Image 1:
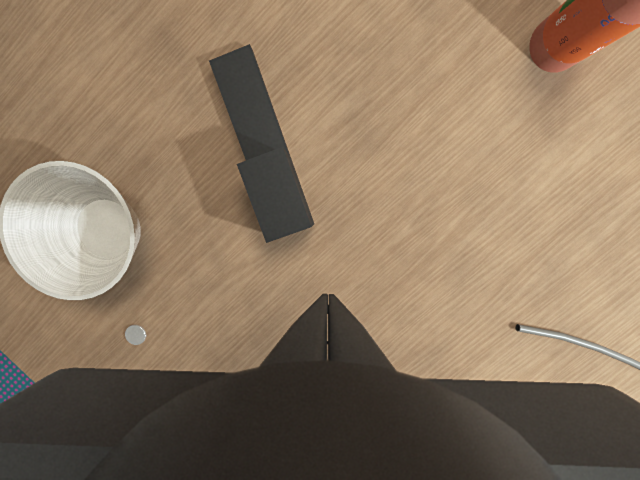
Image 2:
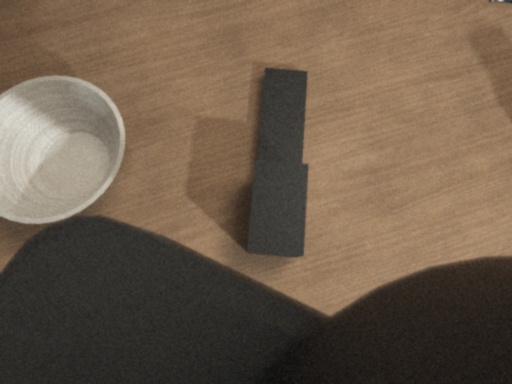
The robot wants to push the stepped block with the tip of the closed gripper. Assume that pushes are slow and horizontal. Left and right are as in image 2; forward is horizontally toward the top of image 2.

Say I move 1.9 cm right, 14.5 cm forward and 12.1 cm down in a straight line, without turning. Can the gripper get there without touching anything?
No
